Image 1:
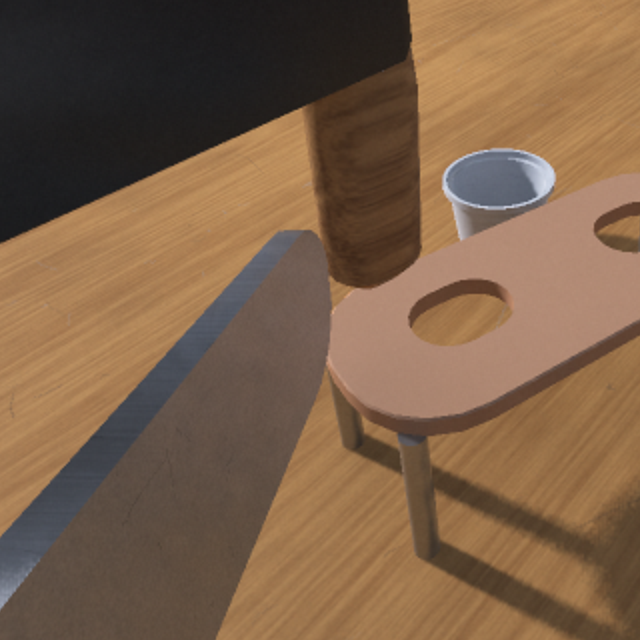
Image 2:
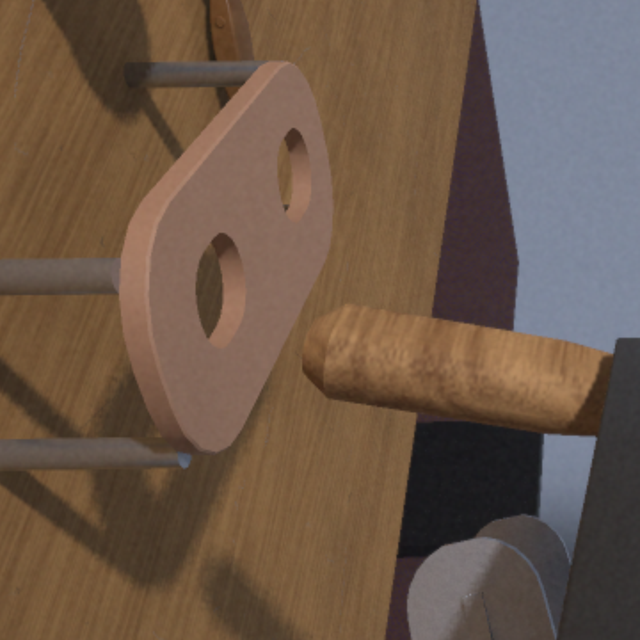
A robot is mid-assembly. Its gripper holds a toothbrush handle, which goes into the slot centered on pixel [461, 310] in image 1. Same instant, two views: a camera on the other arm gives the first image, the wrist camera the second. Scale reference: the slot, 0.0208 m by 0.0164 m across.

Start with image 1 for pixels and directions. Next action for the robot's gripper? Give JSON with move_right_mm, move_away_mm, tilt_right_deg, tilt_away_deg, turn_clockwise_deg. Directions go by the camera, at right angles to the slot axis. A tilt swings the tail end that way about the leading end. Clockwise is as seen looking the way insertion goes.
{"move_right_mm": 14.6, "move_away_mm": 7.6, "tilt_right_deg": -3, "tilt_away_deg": 11, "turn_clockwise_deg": 1}
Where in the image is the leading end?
(374, 269)
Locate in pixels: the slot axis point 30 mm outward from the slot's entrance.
(451, 178)
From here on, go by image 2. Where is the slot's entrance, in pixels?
(222, 290)
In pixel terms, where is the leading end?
(311, 346)
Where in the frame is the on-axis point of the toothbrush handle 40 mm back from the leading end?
(574, 389)
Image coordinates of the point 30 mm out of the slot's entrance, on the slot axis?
(407, 288)
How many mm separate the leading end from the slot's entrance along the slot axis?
18 mm
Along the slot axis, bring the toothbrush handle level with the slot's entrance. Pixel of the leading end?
(188, 347)
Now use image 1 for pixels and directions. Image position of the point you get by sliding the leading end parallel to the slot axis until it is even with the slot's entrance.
(386, 349)
